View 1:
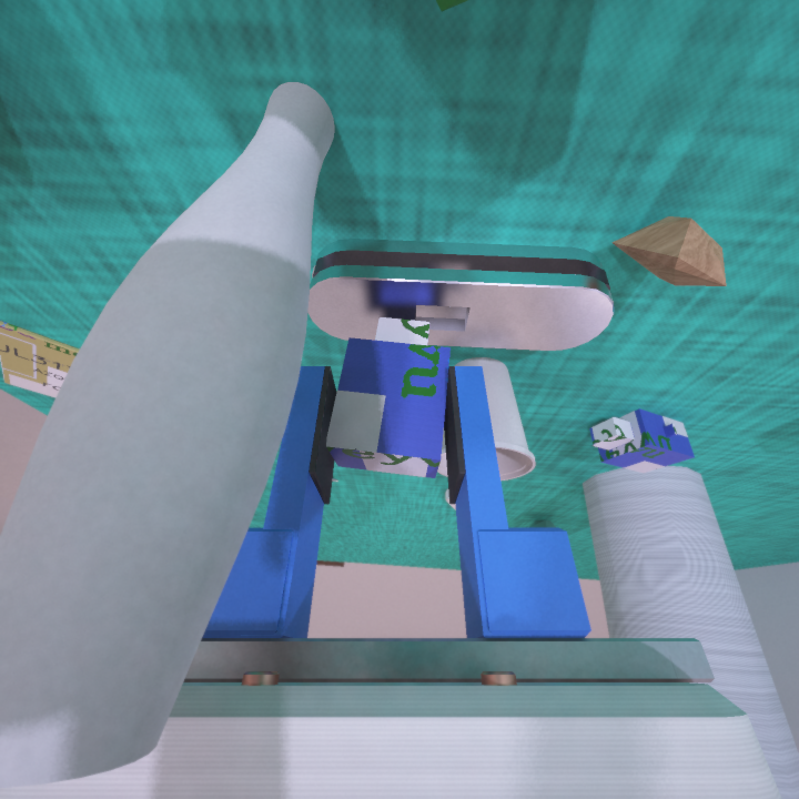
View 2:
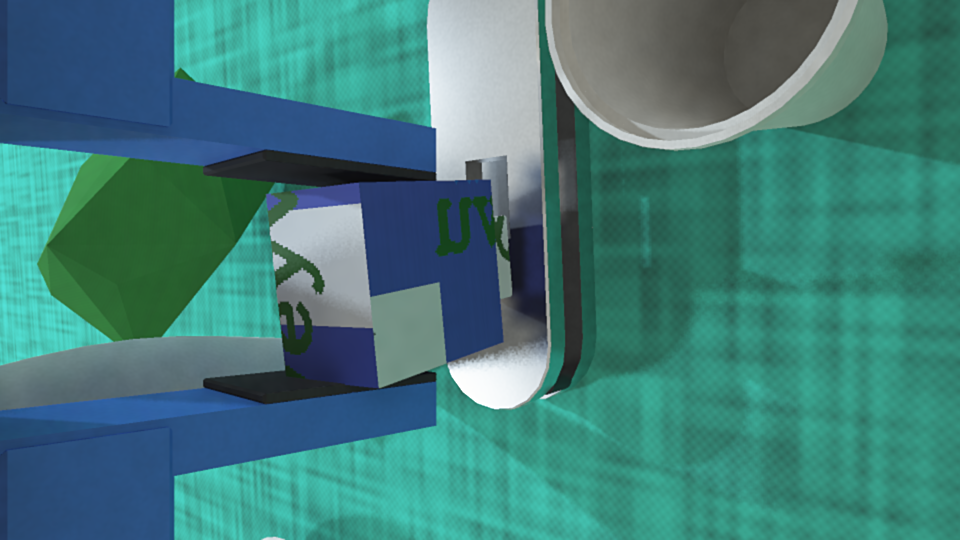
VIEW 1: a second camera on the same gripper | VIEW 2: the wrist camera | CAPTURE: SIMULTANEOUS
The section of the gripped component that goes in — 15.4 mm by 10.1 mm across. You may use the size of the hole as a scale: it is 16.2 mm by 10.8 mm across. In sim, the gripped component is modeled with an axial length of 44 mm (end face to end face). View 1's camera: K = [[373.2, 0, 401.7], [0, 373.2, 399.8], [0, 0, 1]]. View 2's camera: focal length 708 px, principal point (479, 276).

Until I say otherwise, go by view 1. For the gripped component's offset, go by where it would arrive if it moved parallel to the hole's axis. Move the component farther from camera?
No

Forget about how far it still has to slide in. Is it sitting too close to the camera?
No

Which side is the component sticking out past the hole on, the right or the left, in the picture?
left

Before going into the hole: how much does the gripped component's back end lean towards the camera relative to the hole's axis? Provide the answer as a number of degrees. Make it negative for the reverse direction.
-5.3

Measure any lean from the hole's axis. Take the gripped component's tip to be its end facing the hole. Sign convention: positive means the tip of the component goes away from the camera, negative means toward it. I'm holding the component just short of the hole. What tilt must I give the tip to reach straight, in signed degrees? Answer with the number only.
5.3

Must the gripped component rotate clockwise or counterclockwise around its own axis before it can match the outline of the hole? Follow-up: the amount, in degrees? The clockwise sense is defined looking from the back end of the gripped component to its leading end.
0.0°

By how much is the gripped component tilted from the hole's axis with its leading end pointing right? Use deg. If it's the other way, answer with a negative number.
3.7

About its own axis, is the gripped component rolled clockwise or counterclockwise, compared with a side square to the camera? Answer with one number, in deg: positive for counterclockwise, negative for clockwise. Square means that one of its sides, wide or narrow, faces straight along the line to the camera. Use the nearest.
5.3
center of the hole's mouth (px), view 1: (441, 318)
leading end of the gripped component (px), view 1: (404, 328)
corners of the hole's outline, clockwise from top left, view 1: (416, 305), (470, 307), (465, 331), (415, 329)
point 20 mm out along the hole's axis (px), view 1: (440, 371)
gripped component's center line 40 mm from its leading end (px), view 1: (386, 450)
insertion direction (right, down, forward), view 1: [0.06, -0.87, 0.50]
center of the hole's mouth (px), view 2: (487, 199)
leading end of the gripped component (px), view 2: (488, 256)
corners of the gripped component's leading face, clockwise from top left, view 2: (465, 220), (506, 217), (512, 293), (471, 293)
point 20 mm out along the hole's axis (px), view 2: (415, 196)
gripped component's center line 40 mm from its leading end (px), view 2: (337, 283)
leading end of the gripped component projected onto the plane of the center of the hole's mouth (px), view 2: (498, 255)
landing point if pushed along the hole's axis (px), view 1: (405, 321)

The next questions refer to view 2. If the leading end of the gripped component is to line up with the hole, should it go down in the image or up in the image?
up

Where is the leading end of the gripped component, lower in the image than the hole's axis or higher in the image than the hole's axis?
lower
